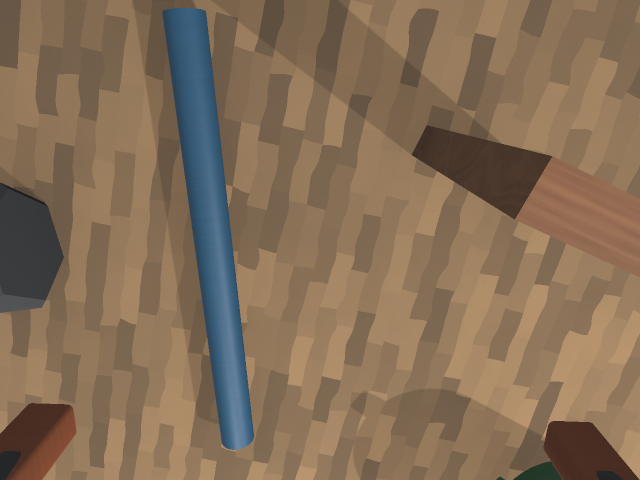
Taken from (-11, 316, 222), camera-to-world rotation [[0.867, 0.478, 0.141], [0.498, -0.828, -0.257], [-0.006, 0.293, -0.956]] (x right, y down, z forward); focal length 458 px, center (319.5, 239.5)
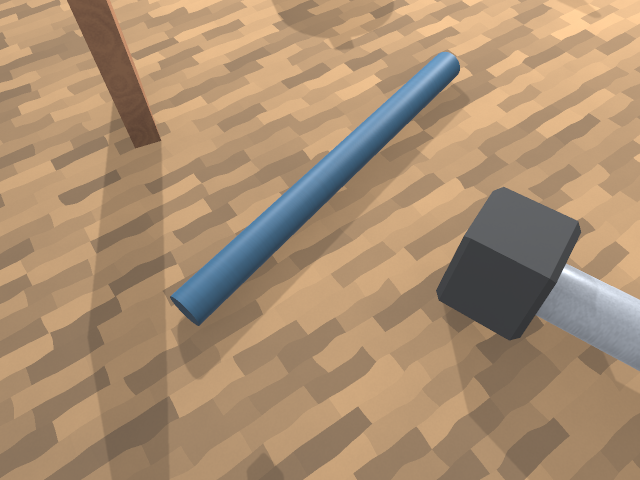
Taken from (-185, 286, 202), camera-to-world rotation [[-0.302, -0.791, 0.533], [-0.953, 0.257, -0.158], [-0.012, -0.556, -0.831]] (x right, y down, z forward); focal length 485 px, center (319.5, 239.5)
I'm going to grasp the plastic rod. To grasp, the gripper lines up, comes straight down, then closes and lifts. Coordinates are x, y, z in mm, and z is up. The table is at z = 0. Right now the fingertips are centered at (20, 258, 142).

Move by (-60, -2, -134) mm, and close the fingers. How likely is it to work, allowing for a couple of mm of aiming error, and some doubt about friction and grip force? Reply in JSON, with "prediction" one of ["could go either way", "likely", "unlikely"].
{"prediction": "likely"}
